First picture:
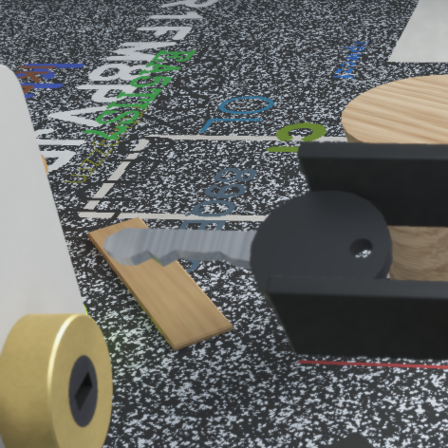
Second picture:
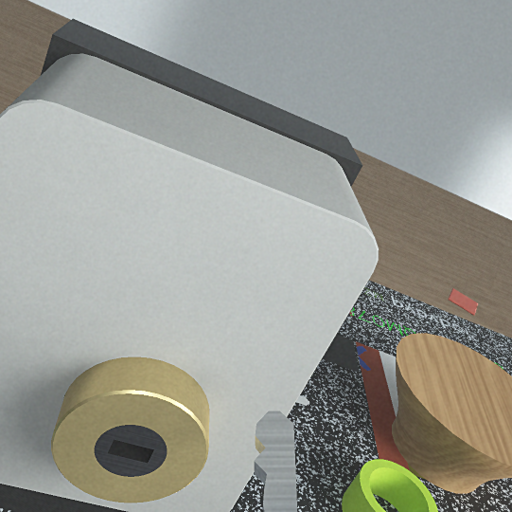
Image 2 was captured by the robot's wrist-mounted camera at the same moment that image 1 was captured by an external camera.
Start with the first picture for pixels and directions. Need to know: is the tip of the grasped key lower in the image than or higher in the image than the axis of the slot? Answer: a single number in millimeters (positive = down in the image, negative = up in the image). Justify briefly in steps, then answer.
Tip at [106, 246], slot at [83, 391]
Gap along the axis ≈ 1.9 mm
Pushed straight in, it lands at [96, 246]
Its miss has a component of 144.1 px up in the image
Scale that way ≈ 5.68 px/mm
Offset = 144.1 / 5.68 = 25.4 mm
=> -25.4
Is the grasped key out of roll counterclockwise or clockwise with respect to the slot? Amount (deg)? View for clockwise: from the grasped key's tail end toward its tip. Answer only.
25° counterclockwise
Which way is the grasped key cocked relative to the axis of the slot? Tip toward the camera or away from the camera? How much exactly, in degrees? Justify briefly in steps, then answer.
If it were straight, the grasped key would be seen about 68° from end-on
It's seen about 65° from end-on
Its tail end leans 68 - 65 = 3° toward the camera, so its tip points away from the camera
=> 3° away
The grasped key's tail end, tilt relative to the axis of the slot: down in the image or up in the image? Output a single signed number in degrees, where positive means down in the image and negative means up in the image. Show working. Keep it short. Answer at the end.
Tip at [106, 246]
50 mm back along its center line: [380, 254]
If it were straight, that would be at [384, 240]
The difference has a component of 14.7 px down in the image
At about 5.73 px/mm, that's 14.7 / 5.73 = 2.6 mm
Its tail end leans asin(2.6 / 50) = 3° that way, so its tip points up in the image
=> 3
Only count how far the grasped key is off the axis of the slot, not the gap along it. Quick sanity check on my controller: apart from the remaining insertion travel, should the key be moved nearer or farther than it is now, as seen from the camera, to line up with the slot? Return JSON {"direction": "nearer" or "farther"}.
{"direction": "nearer"}
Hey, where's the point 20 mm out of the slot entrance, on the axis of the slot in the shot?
[196, 389]
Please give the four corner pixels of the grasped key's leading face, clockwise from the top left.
[105, 237], [111, 246], [108, 255], [102, 246]
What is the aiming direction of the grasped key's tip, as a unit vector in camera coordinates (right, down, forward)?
[-0.99, -0.03, 0.13]
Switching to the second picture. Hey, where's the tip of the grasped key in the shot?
[274, 417]
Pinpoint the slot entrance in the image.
[130, 451]
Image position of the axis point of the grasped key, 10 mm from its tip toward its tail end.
[274, 462]
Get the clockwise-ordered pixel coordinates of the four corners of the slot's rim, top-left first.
[113, 439], [154, 449], [147, 462], [107, 453]
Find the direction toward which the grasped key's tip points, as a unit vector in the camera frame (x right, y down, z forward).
[-0.02, -0.44, 0.90]
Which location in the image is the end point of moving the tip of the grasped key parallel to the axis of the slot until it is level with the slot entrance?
[273, 409]
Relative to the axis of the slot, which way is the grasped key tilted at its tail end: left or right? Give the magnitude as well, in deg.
5° left
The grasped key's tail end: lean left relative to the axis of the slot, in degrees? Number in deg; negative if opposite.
5
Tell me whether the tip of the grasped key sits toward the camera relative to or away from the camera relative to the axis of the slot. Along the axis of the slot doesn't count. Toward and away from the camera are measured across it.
Toward
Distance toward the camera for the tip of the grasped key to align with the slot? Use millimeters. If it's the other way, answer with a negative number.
-9.7
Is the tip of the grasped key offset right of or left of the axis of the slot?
Right
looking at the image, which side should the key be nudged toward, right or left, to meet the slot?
left
